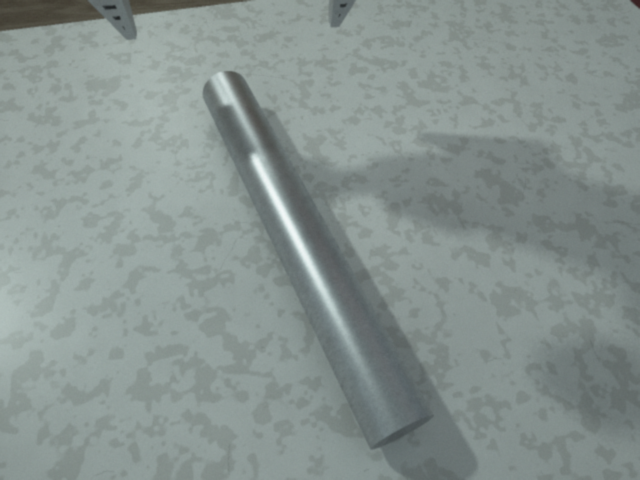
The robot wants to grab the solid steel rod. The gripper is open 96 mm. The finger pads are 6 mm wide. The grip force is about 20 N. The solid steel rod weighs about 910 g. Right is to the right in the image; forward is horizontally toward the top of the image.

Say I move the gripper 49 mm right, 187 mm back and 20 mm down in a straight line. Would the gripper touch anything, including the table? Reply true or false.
false
